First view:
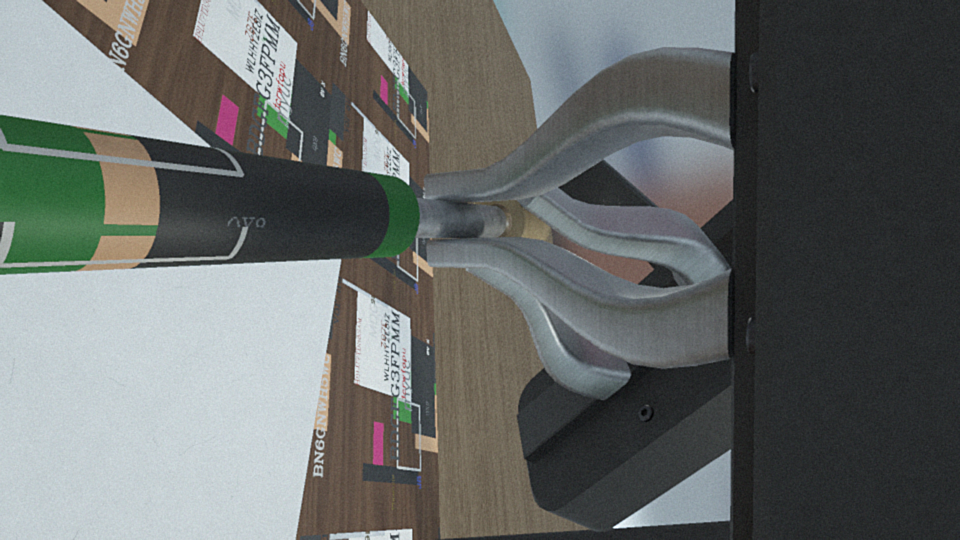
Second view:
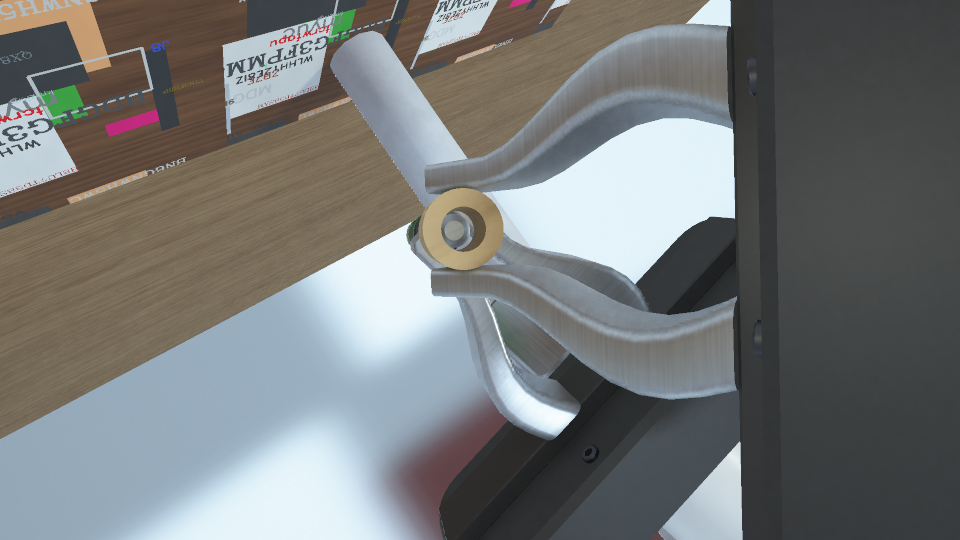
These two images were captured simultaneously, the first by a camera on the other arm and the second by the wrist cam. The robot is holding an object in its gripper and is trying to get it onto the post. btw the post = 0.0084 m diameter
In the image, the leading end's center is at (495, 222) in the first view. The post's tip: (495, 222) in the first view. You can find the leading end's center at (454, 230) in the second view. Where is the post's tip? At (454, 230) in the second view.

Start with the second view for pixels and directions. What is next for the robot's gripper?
It's lined up and straight, so guide it straight on.
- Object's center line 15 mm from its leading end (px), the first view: (520, 223)
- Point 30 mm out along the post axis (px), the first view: (541, 224)
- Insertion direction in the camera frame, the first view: [-0.50, 0.05, -0.86]
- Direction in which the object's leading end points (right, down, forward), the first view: [-0.50, 0.05, -0.86]
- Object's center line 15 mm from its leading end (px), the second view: (462, 229)
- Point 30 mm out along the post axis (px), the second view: (473, 227)
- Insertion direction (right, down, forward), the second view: [-0.16, -0.05, 0.98]
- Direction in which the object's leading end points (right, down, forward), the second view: [-0.16, -0.05, 0.98]
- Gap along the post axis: 0 mm
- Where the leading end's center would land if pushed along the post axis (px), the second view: (454, 230)
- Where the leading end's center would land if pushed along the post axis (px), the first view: (495, 222)
